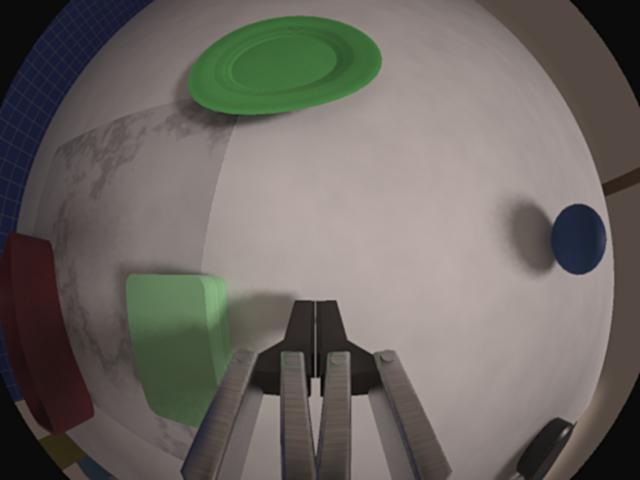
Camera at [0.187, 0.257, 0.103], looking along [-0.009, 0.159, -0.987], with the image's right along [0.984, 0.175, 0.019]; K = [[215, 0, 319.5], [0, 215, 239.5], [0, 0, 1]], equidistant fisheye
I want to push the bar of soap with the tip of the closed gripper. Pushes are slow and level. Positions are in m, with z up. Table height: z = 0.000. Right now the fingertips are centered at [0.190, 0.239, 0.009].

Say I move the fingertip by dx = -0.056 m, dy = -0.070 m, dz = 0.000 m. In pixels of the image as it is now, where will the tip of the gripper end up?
[193, 404]

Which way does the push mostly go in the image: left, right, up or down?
left

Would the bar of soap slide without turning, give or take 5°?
No.

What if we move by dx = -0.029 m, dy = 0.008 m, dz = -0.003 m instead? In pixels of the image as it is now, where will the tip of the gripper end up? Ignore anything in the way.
[255, 284]

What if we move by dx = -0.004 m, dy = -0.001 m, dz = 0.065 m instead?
[285, 393]

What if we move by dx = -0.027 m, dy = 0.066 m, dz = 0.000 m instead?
[285, 166]

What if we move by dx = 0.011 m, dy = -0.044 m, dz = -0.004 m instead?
[321, 396]
